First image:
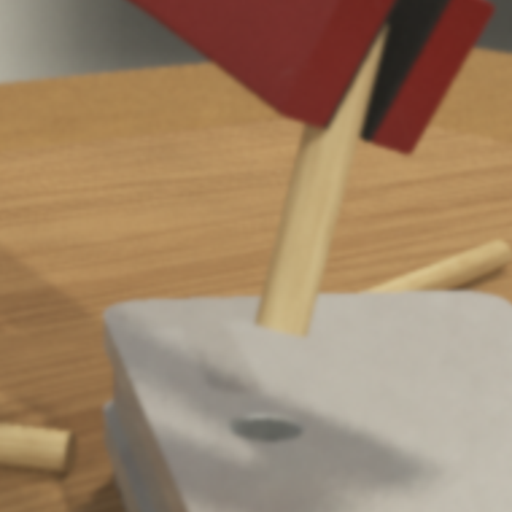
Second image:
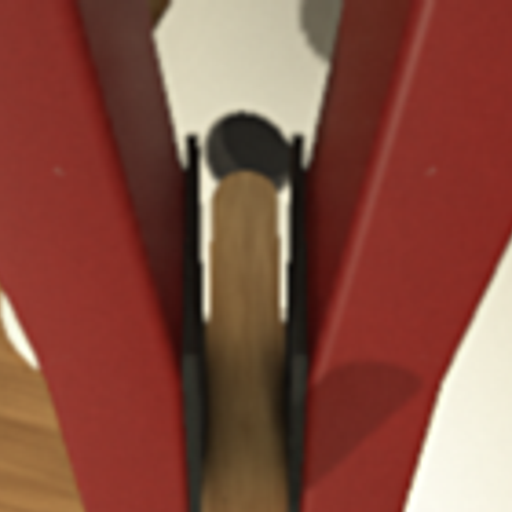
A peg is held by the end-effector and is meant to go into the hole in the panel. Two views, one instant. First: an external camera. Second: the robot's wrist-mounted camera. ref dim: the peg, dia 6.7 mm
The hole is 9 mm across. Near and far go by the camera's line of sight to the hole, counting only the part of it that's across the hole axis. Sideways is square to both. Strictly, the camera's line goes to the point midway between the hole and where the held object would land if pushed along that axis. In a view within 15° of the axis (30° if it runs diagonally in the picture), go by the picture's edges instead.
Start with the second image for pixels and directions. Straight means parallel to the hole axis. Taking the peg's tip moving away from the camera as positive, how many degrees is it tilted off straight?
9°

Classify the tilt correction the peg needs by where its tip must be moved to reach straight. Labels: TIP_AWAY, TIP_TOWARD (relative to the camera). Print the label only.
TIP_TOWARD

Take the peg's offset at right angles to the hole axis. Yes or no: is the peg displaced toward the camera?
Yes

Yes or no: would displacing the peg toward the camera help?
No

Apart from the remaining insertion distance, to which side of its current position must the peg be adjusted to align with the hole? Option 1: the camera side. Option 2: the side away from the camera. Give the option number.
2

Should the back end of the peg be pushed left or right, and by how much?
Left, 15°

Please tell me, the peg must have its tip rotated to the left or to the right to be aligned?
To the right.

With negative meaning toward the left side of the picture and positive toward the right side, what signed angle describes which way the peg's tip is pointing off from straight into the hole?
-15°

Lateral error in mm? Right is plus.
2.2 mm

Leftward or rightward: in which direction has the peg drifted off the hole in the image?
Rightward
